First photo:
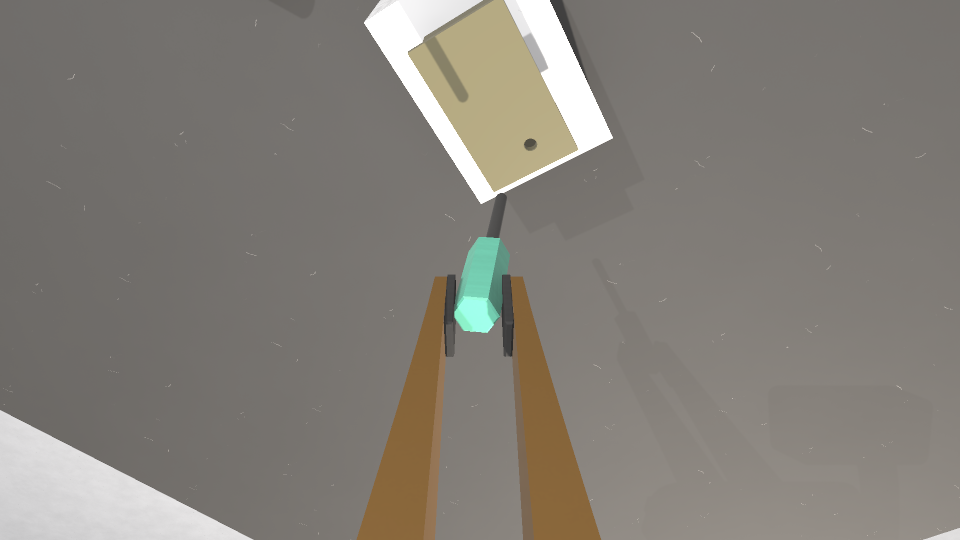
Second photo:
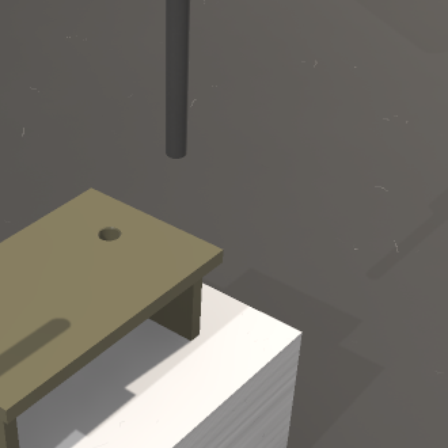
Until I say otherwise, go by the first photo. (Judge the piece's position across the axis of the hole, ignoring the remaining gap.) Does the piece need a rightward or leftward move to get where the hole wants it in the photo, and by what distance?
Rightward, 12.8 mm
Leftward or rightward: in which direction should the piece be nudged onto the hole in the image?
Rightward
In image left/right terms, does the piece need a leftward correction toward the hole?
No
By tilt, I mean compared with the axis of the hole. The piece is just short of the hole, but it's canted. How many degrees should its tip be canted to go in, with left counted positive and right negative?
+7°
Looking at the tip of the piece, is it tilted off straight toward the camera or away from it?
Away
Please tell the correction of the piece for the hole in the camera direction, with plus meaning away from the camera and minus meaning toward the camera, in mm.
-8.2 mm
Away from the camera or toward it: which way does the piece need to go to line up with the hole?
toward
